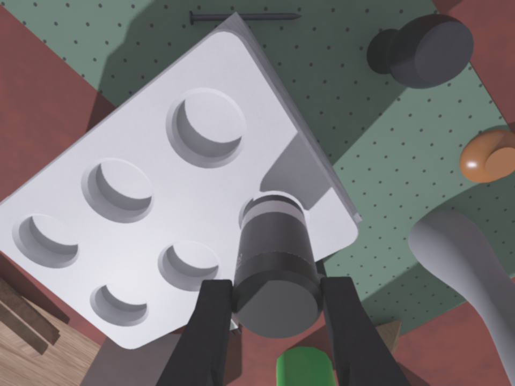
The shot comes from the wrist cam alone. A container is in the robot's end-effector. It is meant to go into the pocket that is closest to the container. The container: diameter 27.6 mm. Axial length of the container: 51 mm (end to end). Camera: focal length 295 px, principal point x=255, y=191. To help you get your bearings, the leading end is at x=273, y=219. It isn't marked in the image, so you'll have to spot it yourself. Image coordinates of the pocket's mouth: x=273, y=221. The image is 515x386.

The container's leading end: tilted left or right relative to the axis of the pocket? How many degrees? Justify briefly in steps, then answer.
Leading end at x=273, y=219
50 mm back along its center line: x=276, y=307
If it were straight, that would be at x=277, y=307
The difference has a component of 0.2 px left
At about 3.37 px/mm, that's 0.2 / 3.37 = 0.1 mm
Its tail end leans asin(0.1 / 50) = 0° that way
Answer: 0°
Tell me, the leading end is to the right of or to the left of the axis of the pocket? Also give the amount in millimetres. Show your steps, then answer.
Leading end at x=273, y=219, pocket at x=273, y=221
Gap along the axis ≈ 8.7 mm
Pushed straight in, it lands at x=273, y=210
Its miss has a component of 0.3 px left
Scale that way ≈ 2.08 px/mm
Offset = 0.3 / 2.08 = 0.1 mm
Answer: left, 0.1 mm
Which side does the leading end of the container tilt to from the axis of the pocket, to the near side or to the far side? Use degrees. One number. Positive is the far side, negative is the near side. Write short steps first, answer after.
Leading end at x=273, y=219
50 mm back along its center line: x=276, y=307
If it were straight, that would be at x=277, y=307
The difference has a component of 0.0 px to the far side
At about 2.45 px/mm, that's 0.0 / 2.45 = 0.0 mm
Its tail end leans asin(0.0 / 50) = 0° that way
Answer: 0
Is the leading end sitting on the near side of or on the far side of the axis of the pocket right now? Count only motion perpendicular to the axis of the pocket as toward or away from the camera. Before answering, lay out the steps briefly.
Leading end at x=273, y=219, pocket at x=273, y=221
Gap along the axis ≈ 8.7 mm
Pushed straight in, it lands at x=273, y=210
Its miss has a component of 10.6 px to the near side
Scale that way ≈ 1.8 px/mm
Offset = 10.6 / 1.8 = 5.9 mm
Answer: near side
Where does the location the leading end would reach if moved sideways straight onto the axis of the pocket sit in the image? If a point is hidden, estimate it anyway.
x=274, y=231
